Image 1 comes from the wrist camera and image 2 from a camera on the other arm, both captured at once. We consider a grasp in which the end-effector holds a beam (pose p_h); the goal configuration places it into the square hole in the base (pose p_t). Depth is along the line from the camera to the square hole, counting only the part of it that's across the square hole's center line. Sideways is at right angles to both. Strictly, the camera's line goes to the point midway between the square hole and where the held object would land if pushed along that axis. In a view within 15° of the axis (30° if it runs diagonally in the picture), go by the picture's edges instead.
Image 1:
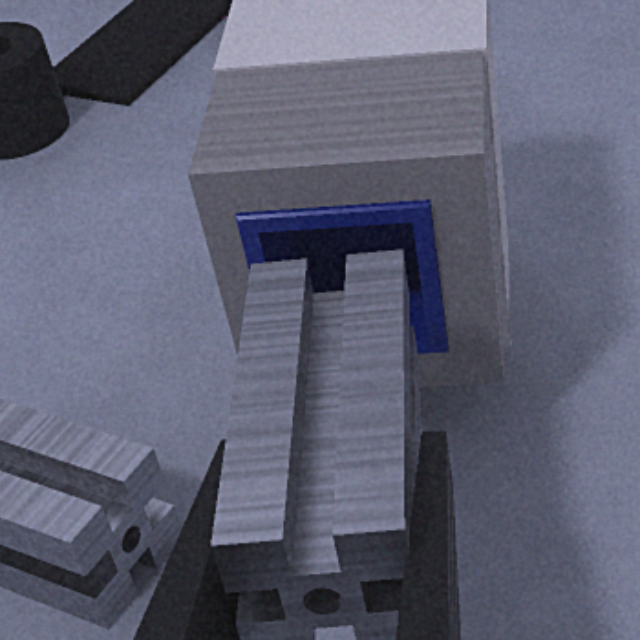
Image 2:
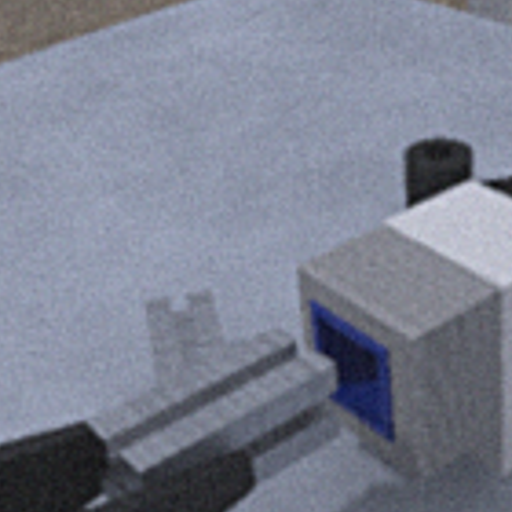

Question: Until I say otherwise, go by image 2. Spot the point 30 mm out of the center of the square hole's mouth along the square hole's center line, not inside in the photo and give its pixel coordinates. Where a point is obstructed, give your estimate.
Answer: (244, 431)
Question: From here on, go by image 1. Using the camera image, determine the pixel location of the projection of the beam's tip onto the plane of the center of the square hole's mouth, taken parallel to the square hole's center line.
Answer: (344, 262)
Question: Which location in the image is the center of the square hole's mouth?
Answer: (346, 289)
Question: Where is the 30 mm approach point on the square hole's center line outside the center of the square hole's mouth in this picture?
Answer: (329, 434)
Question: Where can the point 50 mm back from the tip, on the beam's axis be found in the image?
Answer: (322, 599)
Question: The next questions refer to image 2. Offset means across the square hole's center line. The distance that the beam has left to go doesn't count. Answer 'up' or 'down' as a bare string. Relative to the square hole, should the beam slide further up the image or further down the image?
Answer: down
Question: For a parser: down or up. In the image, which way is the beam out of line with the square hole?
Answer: up
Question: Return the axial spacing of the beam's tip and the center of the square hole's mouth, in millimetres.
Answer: 12.3 mm
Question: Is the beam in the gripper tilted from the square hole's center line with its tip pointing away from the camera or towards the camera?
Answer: away
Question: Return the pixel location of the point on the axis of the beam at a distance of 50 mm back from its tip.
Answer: (121, 483)
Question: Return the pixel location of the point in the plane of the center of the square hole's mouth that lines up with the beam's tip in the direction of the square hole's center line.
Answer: (349, 357)
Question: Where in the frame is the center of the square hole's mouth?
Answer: (349, 373)
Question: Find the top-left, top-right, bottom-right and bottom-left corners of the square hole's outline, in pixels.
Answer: (316, 315), (377, 356), (383, 430), (324, 388)
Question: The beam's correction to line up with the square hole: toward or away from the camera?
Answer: Away
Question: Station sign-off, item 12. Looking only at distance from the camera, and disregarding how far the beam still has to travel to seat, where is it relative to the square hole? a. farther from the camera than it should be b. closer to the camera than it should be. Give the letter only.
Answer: b
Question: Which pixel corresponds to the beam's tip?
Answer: (307, 380)
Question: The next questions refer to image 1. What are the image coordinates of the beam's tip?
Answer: (338, 317)
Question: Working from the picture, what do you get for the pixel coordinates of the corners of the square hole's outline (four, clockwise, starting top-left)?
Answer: (258, 232), (412, 222), (428, 341), (286, 350)
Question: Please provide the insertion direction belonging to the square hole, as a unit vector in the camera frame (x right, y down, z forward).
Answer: [0.02, -0.70, 0.71]
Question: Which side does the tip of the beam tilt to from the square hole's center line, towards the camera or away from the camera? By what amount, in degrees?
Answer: away, 3°
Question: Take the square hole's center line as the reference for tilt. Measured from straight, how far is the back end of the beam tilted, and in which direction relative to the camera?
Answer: 3°, toward the camera
